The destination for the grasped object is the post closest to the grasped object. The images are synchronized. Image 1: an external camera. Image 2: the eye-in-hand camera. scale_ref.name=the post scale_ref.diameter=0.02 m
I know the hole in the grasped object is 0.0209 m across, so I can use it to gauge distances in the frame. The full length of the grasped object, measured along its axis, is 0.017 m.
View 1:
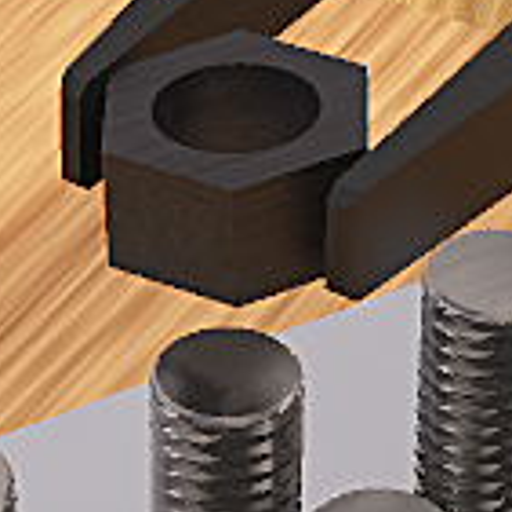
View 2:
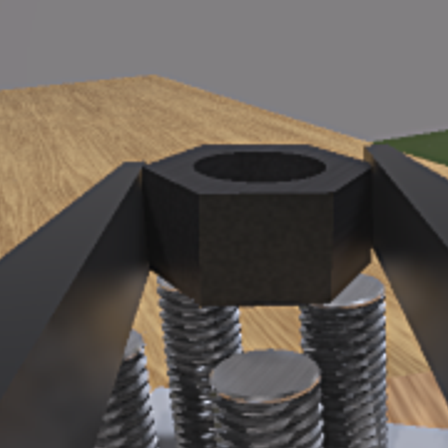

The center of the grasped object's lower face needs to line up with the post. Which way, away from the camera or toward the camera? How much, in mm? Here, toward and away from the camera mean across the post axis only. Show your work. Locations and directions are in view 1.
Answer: View 1: leading end at (241, 224), post at (227, 371)
View 2: leading end at (259, 267), post at (264, 371)
Let g be the gap along the axis, d the offset away from view 1's camera, and s the offset to the right in view 1
s ≈ 1.6 mm
In view 1 it looks 18.2 mm out along the axis: 0.78 g + 0.63 d = 18.2
In view 2 it looks 16.9 mm out along the axis: 0.89 g - 0.39 d - 0.25 s = 16.9
Solving: g = 20.8 mm, d = 3.1 mm
=> 3.1 mm toward
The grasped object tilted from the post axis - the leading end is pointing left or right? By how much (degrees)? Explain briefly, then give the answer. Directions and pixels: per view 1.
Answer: Leading end at (241, 224)
10 mm back along its center line: (238, 156)
If it were straight, that would be at (242, 158)
The difference has a component of 4.0 px left
At about 8.13 px/mm, that's 4.0 / 8.13 = 0.5 mm
Its back end leans asin(0.5 / 10) = 3° that way, so its leading end points right
=> 3° right
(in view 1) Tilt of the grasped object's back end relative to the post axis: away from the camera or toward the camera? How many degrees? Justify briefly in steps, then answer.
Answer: Leading end at (241, 224)
10 mm back along its center line: (238, 156)
If it were straight, that would be at (242, 158)
The difference has a component of 2.8 px away from the camera
At about 4.81 px/mm, that's 2.8 / 4.81 = 0.6 mm
Its back end leans asin(0.6 / 10) = 3° that way, so its leading end points toward the camera
=> 3° away
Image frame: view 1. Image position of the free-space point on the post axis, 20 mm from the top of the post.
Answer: (228, 245)
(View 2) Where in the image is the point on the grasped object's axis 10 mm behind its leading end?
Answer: (259, 208)
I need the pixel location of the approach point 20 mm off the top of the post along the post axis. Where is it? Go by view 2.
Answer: (256, 265)
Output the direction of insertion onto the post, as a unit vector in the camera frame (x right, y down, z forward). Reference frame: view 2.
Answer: [0.07, 0.99, 0.10]
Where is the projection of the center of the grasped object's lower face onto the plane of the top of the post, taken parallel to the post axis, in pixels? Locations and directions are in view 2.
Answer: (267, 380)
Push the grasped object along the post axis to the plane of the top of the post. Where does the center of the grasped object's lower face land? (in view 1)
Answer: (239, 355)
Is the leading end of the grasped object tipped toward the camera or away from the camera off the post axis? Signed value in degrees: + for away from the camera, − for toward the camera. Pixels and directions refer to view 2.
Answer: 1
